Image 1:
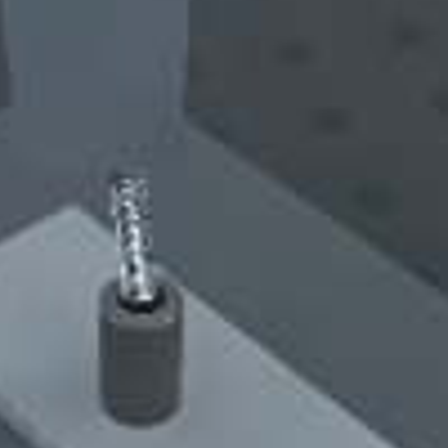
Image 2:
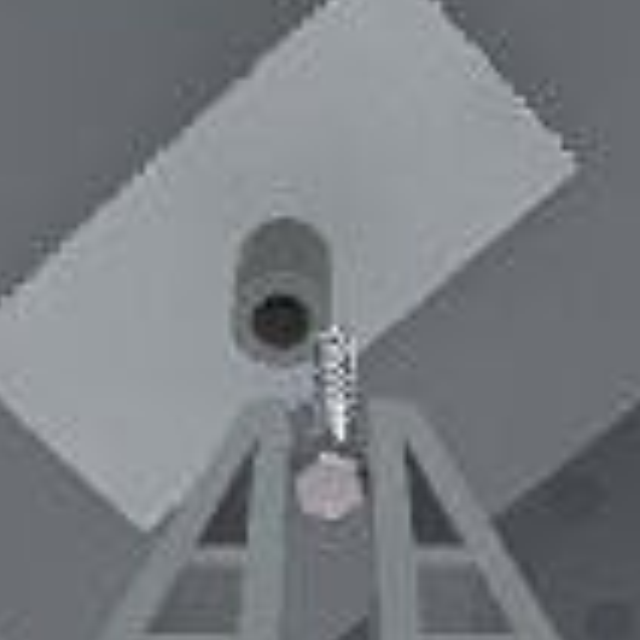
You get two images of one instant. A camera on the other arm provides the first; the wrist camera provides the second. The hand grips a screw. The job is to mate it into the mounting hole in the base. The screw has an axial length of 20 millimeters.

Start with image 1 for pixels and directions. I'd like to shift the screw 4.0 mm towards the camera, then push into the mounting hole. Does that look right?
Not yet. That move goes the wrong way. Swing the screw's back end 4° right, pivoting on its tip. Shift the screw 4.0 mm away from the camera. Then guide it straight in.
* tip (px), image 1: (139, 292)
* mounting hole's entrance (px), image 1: (141, 297)
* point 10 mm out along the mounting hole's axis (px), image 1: (141, 211)
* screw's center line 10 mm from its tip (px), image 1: (131, 200)
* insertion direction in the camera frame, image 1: [0.04, 0.65, 0.76]
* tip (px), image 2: (334, 343)
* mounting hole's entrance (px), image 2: (281, 321)
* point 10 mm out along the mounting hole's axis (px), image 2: (277, 374)
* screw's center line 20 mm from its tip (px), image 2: (328, 488)
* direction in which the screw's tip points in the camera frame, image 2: [0.02, -0.49, 0.87]
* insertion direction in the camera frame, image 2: [0.00, -0.42, 0.91]
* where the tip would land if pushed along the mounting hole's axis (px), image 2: (333, 321)
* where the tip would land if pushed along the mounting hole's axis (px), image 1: (139, 327)
